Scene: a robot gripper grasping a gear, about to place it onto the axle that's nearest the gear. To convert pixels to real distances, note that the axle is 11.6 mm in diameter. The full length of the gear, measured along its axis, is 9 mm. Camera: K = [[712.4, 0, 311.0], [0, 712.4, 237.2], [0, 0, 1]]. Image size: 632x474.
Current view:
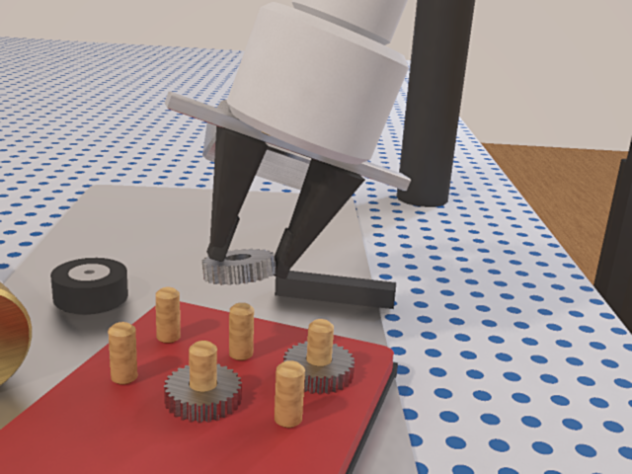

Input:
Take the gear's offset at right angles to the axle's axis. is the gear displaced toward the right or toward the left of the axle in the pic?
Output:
toward the left
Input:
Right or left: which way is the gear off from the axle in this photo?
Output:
It's off to the left.
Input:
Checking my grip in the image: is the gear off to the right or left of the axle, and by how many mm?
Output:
Left, 1.2 mm
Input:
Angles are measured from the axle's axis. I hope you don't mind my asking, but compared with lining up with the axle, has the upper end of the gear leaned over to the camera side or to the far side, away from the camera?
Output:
Far side
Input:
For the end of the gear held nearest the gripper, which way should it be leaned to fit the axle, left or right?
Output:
right
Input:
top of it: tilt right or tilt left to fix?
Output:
right
